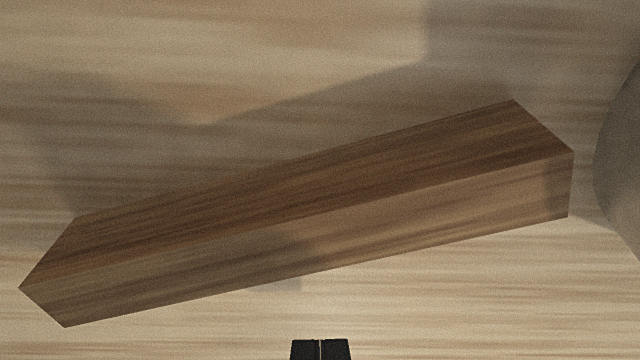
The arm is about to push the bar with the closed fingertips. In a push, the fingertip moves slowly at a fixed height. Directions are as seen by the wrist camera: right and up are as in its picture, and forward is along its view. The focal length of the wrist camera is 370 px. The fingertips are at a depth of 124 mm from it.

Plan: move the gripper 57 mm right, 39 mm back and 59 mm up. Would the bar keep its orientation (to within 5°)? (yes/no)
no

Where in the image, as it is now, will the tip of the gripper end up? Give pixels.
(566, 169)

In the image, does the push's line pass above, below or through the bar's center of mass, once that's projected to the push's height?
Below it
